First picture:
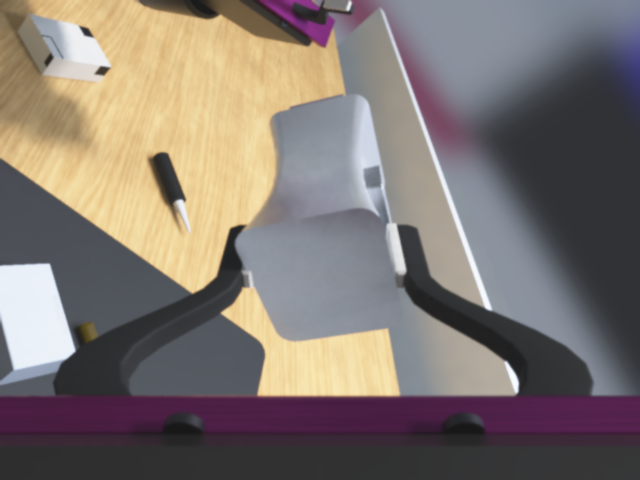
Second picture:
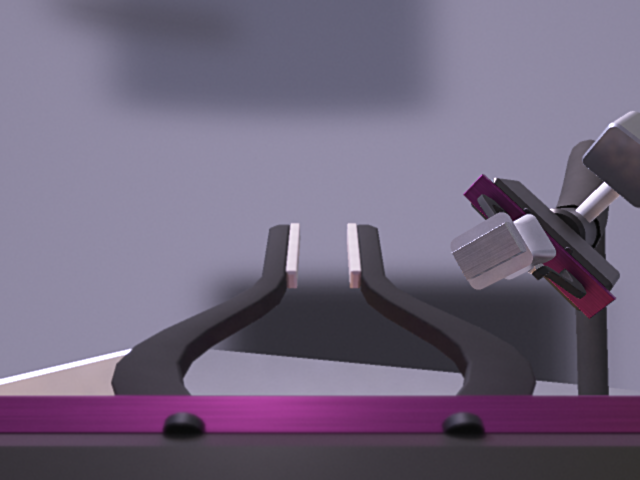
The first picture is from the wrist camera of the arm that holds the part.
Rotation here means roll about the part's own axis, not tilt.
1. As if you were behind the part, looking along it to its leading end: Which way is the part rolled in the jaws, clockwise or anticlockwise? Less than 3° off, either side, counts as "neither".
anticlockwise
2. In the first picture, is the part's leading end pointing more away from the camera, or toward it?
away
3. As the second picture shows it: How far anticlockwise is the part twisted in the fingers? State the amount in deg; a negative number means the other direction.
-15
